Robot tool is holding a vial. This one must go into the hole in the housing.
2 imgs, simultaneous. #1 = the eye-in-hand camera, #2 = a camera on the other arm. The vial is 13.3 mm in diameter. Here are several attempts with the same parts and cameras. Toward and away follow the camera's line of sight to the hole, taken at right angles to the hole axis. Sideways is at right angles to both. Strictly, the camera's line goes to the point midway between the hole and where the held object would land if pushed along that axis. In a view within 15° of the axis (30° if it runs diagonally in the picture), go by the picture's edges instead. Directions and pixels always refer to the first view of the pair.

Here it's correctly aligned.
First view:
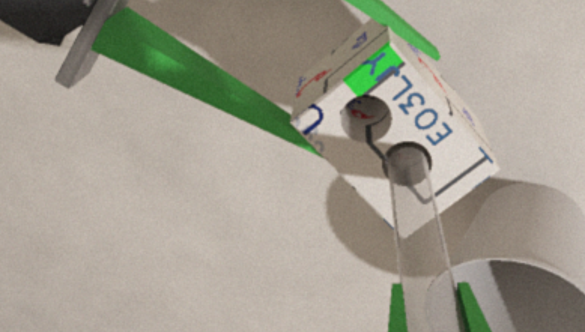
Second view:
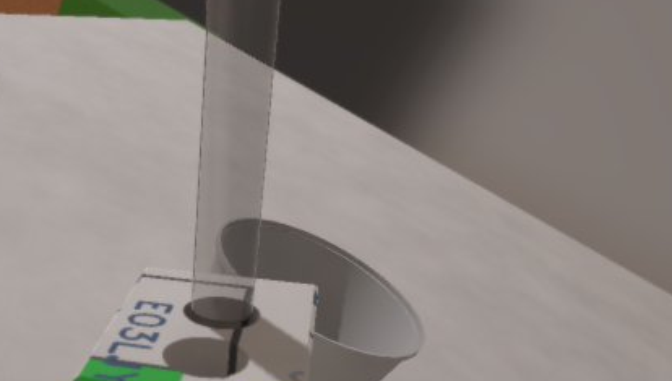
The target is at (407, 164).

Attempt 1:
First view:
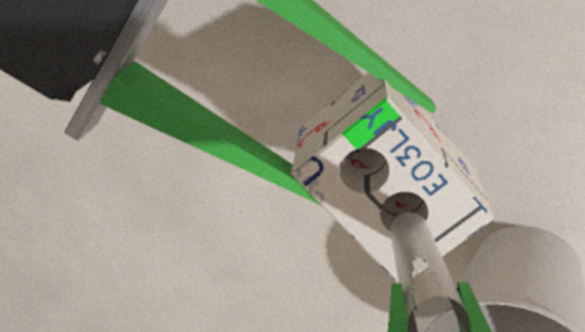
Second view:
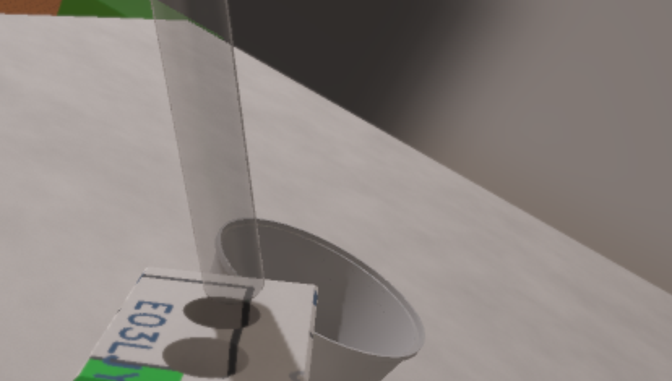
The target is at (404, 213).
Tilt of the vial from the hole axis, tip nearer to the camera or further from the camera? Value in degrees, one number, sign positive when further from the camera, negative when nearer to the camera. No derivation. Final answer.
16
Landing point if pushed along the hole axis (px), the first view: (408, 225)
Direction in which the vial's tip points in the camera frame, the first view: [-0.01, -0.12, 0.99]

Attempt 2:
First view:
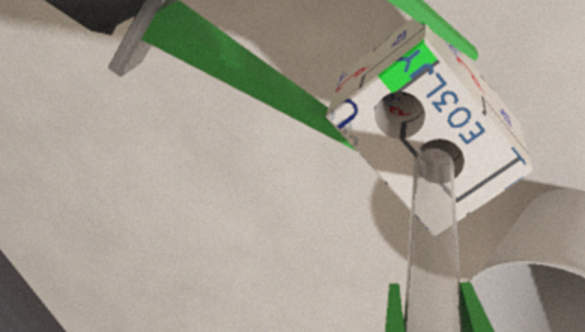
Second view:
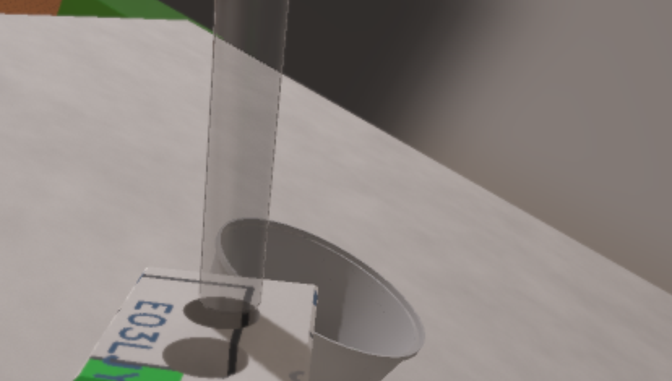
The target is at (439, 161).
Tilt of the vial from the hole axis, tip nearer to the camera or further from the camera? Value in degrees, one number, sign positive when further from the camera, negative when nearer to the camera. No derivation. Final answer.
0
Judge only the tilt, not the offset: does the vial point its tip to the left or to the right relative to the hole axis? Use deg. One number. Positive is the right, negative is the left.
0
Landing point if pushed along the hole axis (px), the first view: (433, 162)
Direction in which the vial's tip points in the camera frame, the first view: [0.08, -0.42, 0.90]

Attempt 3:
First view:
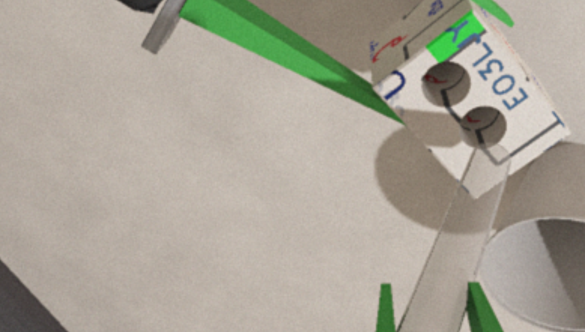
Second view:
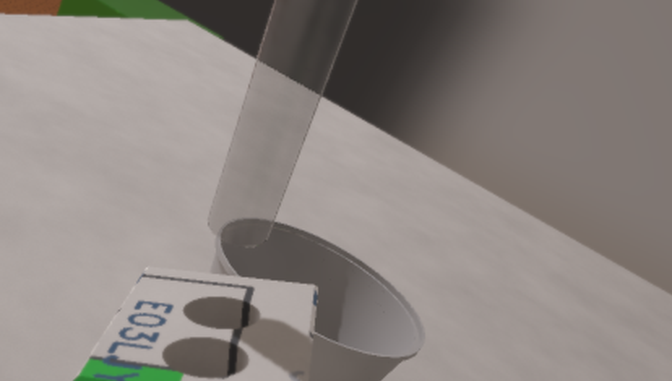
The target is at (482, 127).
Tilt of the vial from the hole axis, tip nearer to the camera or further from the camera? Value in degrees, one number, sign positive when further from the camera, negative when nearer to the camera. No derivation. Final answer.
8
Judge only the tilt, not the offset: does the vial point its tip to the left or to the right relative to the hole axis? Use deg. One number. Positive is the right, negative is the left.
17
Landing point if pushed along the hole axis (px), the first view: (482, 134)
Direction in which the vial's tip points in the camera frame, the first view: [0.30, -0.45, 0.84]

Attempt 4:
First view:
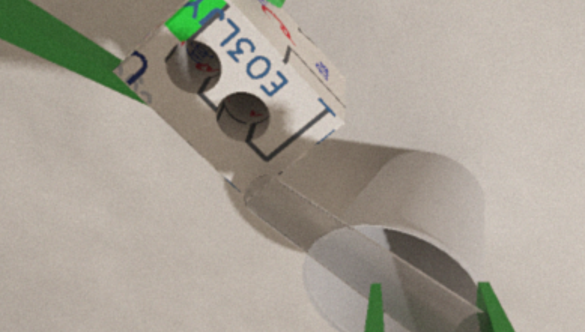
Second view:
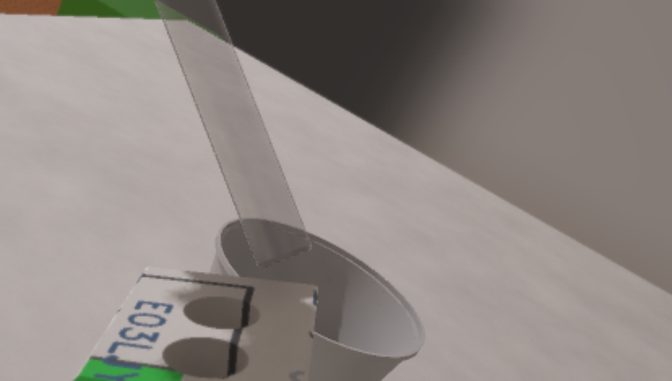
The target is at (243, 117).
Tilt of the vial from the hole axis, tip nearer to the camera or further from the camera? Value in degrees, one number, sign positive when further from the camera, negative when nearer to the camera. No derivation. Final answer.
15
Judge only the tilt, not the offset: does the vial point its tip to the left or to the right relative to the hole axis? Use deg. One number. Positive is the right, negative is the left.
-31
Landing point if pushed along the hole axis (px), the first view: (264, 185)
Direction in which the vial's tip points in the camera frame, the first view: [-0.58, -0.30, 0.76]
